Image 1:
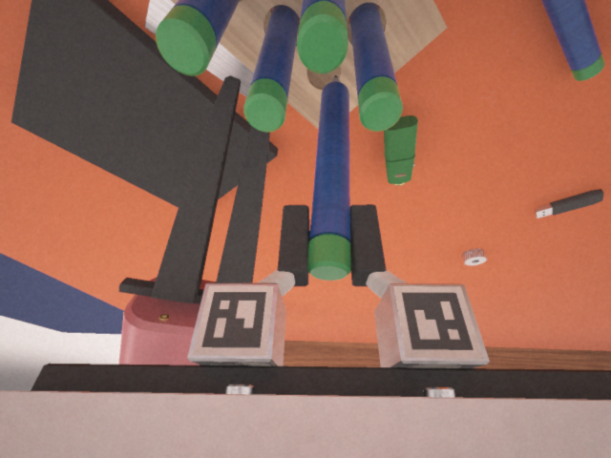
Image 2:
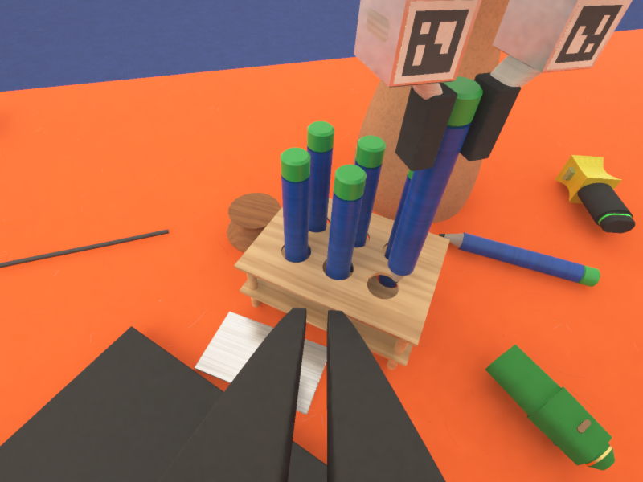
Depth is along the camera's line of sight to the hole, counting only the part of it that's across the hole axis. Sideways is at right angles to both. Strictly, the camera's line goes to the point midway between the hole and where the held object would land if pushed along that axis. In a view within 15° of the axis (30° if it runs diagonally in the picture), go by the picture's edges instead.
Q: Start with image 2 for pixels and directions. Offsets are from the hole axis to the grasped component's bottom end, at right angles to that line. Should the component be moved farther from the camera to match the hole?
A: No
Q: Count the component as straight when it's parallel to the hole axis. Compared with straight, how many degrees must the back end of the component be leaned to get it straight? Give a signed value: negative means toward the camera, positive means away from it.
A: +2°
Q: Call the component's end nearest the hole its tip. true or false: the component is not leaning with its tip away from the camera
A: false
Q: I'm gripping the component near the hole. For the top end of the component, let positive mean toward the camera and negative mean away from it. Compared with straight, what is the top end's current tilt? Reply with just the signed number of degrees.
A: 2
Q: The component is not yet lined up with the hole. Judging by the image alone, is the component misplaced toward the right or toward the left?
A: Toward the right
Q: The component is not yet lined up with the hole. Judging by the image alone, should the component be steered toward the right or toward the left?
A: Toward the left
